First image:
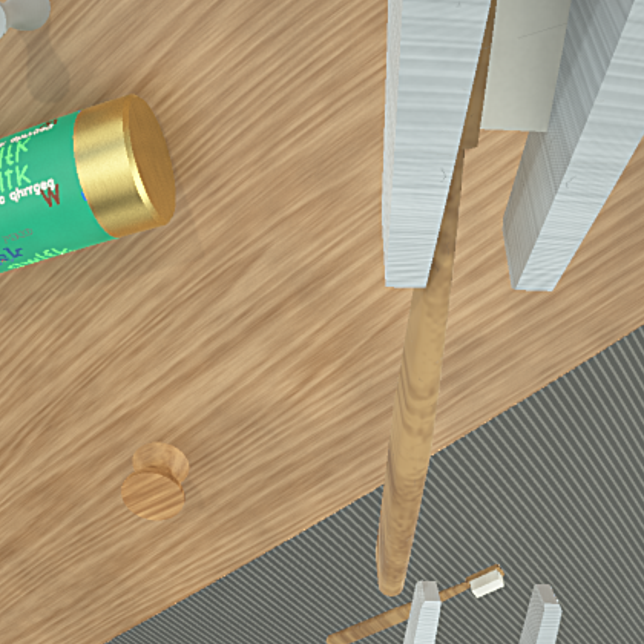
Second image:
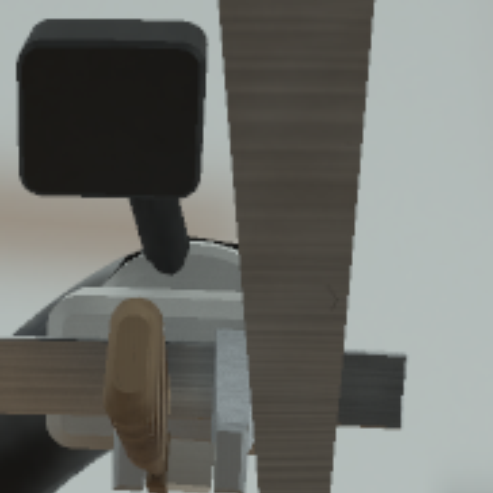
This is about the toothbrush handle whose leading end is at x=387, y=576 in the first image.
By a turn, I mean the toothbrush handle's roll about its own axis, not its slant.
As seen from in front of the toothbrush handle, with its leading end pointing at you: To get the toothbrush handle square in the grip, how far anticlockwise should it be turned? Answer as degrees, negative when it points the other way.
+3

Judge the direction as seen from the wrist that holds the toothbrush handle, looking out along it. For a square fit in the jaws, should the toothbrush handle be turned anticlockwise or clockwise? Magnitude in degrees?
Clockwise, 3°

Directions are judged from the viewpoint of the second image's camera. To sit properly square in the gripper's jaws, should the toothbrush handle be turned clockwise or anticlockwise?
Anticlockwise

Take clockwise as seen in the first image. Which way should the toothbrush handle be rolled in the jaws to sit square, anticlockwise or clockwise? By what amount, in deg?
Clockwise, 3°
